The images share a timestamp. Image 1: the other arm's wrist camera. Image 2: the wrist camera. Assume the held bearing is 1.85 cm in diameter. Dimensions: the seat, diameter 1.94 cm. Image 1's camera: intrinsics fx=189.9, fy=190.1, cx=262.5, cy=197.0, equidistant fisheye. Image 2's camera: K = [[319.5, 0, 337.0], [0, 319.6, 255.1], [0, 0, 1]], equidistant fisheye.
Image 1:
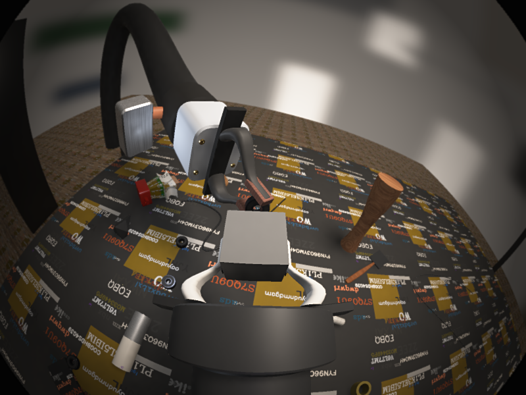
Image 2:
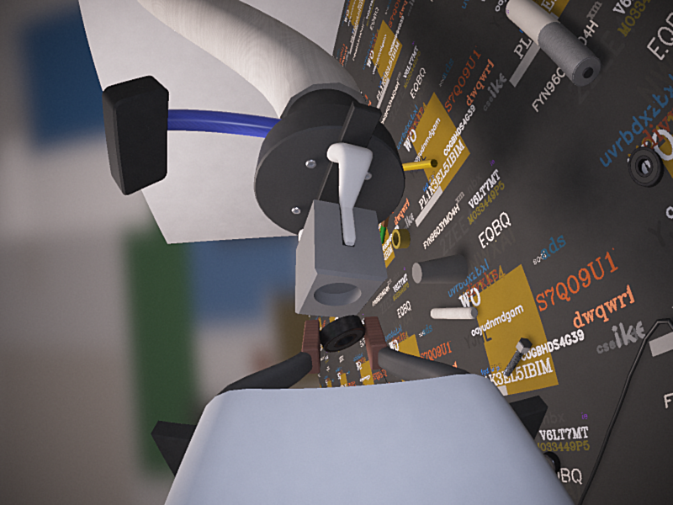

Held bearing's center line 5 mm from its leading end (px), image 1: (256, 206)
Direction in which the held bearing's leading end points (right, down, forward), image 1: [0.14, 0.46, -0.88]

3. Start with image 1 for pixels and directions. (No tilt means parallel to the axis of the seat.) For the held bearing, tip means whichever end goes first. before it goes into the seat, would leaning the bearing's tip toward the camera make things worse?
yes

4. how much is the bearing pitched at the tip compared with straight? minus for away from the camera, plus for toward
+19.2°
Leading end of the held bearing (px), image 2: (339, 328)
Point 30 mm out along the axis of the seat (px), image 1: (252, 191)
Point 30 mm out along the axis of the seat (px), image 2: (342, 366)

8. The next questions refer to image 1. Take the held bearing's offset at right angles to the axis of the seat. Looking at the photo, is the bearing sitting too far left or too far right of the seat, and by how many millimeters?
Too far right, 4.3 mm

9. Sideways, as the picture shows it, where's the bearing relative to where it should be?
Too far right
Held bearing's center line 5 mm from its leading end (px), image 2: (344, 338)
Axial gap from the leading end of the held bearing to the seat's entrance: 12.8 mm
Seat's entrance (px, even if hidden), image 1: (251, 222)
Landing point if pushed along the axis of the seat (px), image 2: (337, 300)
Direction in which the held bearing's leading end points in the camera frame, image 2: [-0.40, -0.72, 0.56]

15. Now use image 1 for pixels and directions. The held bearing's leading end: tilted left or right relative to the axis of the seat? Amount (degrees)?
Right, 7.5°

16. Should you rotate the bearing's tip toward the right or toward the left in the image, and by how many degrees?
Toward the left, 7.5°
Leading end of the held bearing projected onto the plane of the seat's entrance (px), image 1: (257, 223)
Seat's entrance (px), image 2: (337, 295)
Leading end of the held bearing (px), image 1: (257, 209)
